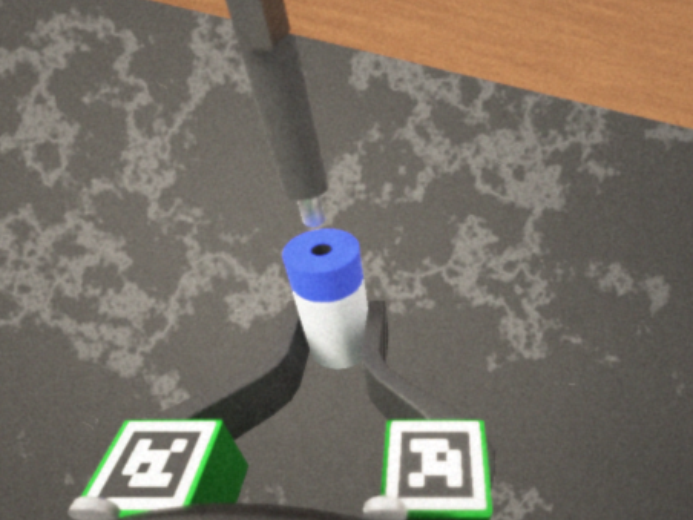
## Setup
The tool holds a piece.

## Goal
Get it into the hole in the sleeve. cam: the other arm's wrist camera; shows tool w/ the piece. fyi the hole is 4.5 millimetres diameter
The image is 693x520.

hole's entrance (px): (321, 249)
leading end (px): (314, 220)
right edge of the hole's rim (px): (332, 247)
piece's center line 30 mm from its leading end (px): (266, 38)
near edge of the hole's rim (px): (322, 255)
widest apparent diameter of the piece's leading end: 23 px
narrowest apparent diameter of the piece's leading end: 12 px
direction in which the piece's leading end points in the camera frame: [0.03, 0.69, 0.72]
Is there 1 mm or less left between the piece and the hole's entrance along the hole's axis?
no
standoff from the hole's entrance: 0.66 cm
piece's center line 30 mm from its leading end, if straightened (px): (275, 36)
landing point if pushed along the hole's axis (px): (321, 249)
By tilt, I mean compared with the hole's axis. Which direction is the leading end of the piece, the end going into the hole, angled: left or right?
right
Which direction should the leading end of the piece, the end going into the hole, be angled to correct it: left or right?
left
